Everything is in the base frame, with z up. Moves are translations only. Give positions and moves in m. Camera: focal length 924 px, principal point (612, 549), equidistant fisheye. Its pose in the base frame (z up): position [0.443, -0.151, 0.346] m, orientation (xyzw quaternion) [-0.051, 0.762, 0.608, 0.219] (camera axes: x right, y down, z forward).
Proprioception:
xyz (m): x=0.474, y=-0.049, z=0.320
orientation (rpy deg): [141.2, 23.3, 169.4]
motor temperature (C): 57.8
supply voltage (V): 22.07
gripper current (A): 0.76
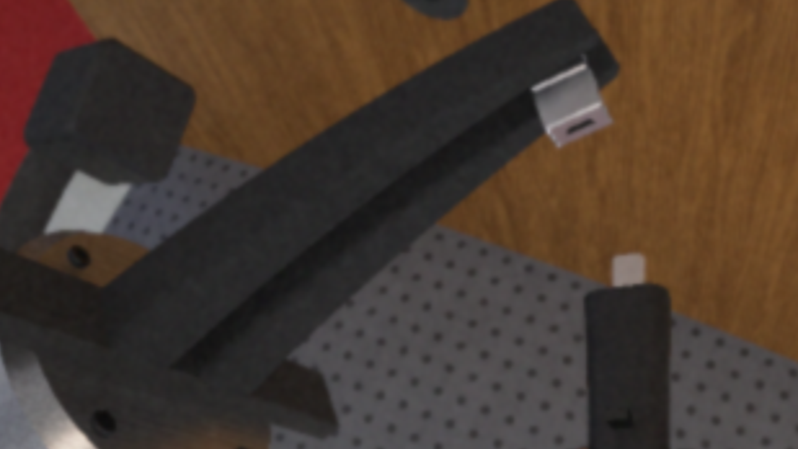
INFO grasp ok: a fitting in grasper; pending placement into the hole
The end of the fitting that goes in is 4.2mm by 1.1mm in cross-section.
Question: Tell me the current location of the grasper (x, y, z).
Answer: x=0.474, y=-0.049, z=0.320
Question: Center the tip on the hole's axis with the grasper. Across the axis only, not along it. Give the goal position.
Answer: x=0.474, y=-0.047, z=0.320
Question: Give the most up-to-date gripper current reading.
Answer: 0.76 A
